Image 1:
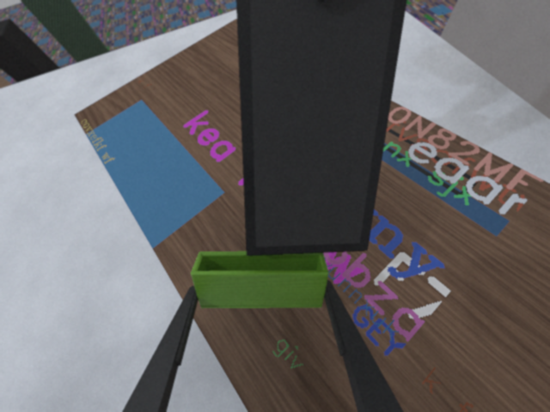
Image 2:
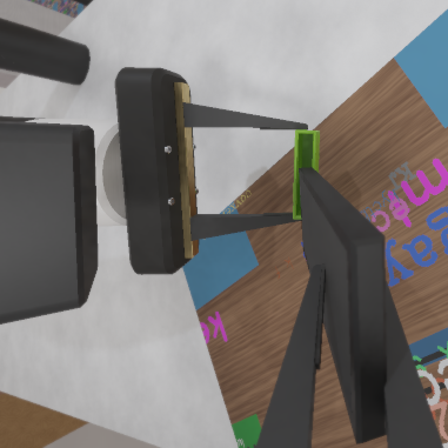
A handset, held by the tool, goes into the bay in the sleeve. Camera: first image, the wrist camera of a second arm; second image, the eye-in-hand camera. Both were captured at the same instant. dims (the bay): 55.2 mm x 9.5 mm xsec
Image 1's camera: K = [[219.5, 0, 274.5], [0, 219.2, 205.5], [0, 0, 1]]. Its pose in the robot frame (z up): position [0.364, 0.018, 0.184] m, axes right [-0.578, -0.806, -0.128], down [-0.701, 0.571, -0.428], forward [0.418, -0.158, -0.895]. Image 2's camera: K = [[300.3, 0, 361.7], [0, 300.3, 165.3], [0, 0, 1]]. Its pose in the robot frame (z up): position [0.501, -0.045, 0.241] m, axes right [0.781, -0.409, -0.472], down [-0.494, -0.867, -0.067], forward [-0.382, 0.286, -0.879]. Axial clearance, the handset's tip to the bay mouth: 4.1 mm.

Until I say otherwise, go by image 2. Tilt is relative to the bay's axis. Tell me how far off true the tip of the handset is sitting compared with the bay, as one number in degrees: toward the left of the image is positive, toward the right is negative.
14°

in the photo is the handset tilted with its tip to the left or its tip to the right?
left

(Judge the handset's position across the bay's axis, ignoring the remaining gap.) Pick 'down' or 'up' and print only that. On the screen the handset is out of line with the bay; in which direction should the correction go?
up

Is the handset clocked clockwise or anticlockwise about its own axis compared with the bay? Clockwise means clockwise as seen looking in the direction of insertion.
anticlockwise

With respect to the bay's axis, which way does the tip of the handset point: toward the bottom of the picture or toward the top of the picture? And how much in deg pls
up, 1 degree

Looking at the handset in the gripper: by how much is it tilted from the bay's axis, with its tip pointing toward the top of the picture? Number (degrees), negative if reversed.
1

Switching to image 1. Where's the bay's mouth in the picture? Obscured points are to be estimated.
[260, 261]

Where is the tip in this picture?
[306, 250]

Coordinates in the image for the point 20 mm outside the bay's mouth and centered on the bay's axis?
[259, 226]

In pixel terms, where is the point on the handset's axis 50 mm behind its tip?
[312, 135]

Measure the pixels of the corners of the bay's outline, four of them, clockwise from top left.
[202, 254], [319, 253], [323, 269], [196, 269]

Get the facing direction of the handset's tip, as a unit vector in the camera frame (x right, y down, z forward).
[-0.01, 0.95, 0.31]

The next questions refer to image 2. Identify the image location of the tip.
[307, 208]

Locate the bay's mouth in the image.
[304, 175]

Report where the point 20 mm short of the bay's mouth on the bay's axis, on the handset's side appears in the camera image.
[299, 180]

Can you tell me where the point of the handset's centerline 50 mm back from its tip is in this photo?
[319, 234]

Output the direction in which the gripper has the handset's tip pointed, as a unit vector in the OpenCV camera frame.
[-0.29, -0.12, 0.95]

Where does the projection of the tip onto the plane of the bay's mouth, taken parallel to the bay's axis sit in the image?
[308, 206]

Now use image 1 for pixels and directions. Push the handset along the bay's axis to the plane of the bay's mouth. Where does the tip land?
[305, 256]
